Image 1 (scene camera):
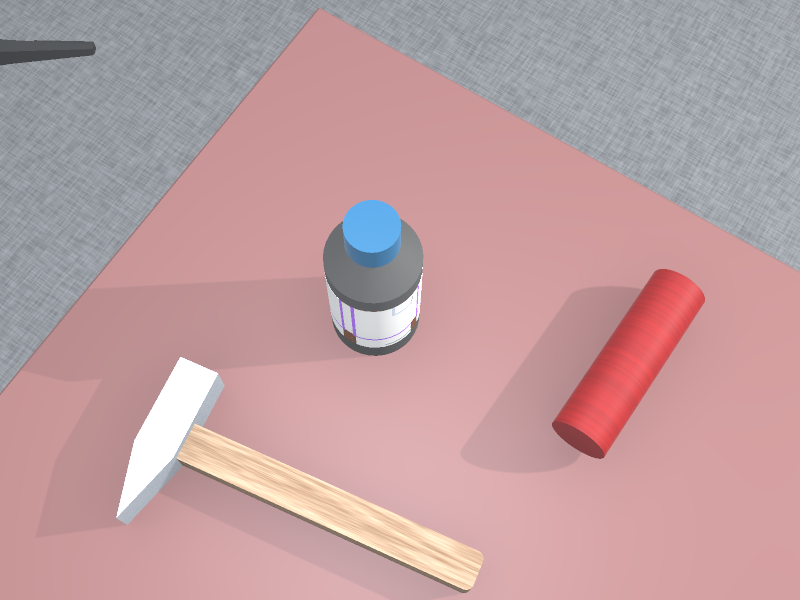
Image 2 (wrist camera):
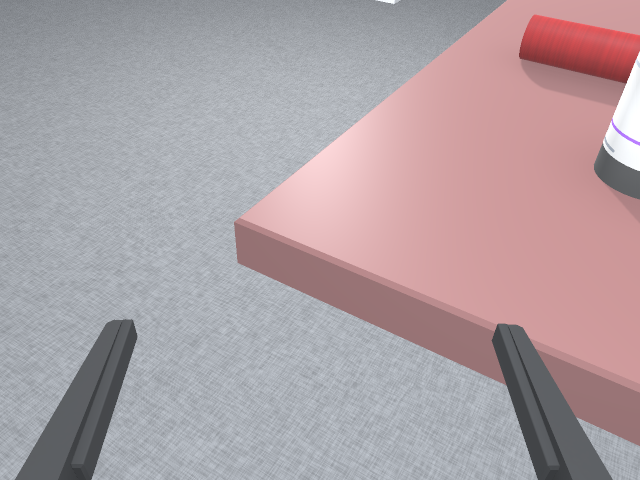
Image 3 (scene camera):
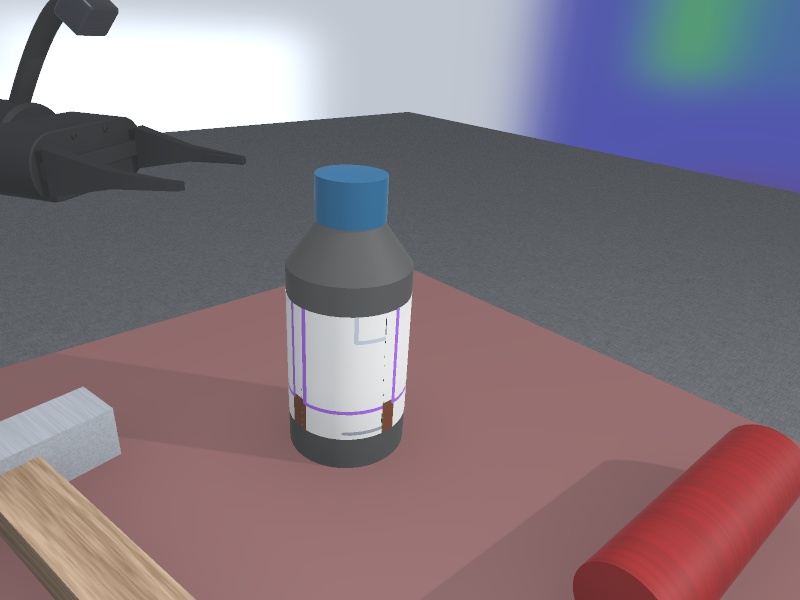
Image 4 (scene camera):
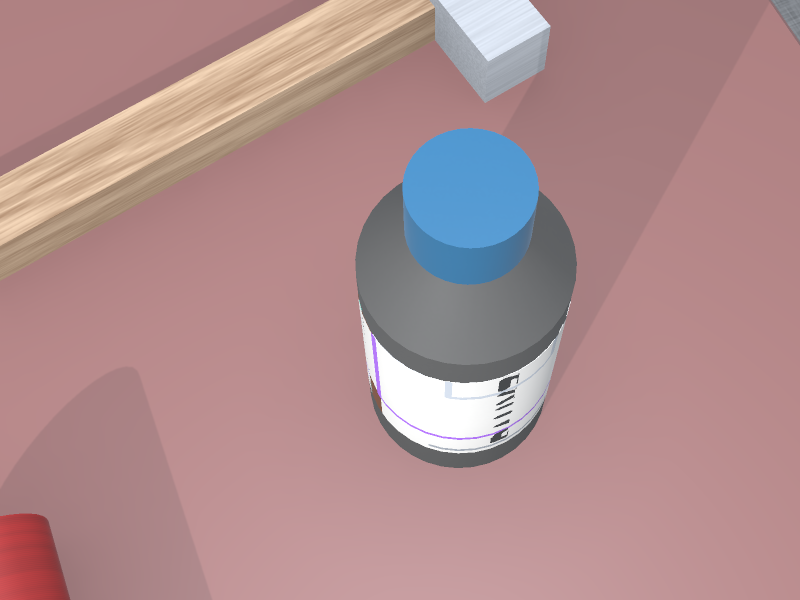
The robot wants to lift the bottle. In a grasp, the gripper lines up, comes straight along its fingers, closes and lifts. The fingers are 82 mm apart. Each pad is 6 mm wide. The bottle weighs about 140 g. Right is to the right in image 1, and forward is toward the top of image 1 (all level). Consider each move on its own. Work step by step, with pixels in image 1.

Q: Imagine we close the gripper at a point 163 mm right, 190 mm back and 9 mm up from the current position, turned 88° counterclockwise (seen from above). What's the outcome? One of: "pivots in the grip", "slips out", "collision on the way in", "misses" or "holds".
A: Open fingertips: [295, 270] and [453, 280]
Their height above the table: 70 mm
Way in: clear.
The fingers overlap it by 21 mm from their tips.
Width at the pads: 49 mm
Once gripped, the pads press on it about 10° from head-on.
Weight: about 140 g
Center of mass: [374, 281]
The pads can hold that.
Answer: holds

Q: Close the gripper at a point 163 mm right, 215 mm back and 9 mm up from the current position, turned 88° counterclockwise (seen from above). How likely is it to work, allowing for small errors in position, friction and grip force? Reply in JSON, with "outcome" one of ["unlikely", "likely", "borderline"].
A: Open fingertips: [293, 315] and [453, 324]
Their height above the table: 70 mm
Way in: clear.
Between the pads: nothing. They close 4 mm short of it.
Answer: {"outcome": "unlikely"}

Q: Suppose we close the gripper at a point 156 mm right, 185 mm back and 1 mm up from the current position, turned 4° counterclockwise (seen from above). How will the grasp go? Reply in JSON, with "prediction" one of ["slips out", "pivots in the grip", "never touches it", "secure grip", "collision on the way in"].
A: Open fingertips: [358, 202] and [364, 345]
Their height above the table: 62 mm
Way in: clear.
The fingers overlap it by 19 mm from their tips.
Width at the pads: 48 mm
Once gripped, the pads press on it about 15° from head-on.
Weight: about 140 g
Center of mass: [374, 281]
The pads can hold that.
Answer: {"prediction": "secure grip"}

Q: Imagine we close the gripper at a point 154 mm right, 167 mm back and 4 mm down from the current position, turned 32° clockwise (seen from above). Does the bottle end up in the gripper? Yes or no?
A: Open fingertips: [315, 305] and [400, 189]
Their height above the table: 57 mm
Way in: clear.
The fingers overlap it by 9 mm from their tips.
They only catch its edge, so the first finger pushes it aside.
Answer: No

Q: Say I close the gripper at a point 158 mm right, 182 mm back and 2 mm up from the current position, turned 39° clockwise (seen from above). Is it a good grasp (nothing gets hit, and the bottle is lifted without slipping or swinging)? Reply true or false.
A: Open fingertips: [313, 321] and [414, 212]
Their height above the table: 63 mm
Way in: clear.
The fingers overlap it by 20 mm from their tips.
Width at the pads: 48 mm
Once gripped, the pads press on it about 15° from head-on.
Weight: about 140 g
Center of mass: [374, 281]
The pads can hold that.
Answer: true

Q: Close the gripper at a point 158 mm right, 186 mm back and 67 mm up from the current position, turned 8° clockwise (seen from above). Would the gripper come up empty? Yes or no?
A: Open fingertips: [346, 299] and [375, 143]
Their height above the table: 128 mm
Way in: clear.
Between the pads: nothing. They close 5 mm to the side of it.
Answer: Yes
